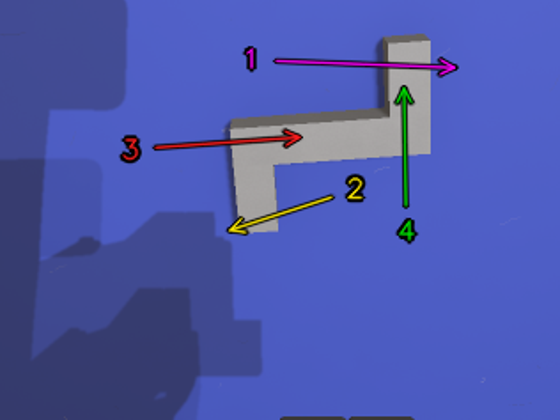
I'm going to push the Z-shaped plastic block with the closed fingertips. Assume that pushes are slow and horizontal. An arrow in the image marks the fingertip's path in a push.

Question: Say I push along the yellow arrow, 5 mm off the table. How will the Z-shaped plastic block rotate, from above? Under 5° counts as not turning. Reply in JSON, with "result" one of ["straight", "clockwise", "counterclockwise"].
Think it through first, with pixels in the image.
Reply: The push goes from (331, 197) to (230, 229).
In the image, it goes mostly left.
The center of mass is at (329, 135).
The push's line passes below the center of mass.
Pushing left, below the center of mass, turns it clockwise.
Answer: {"result": "clockwise"}
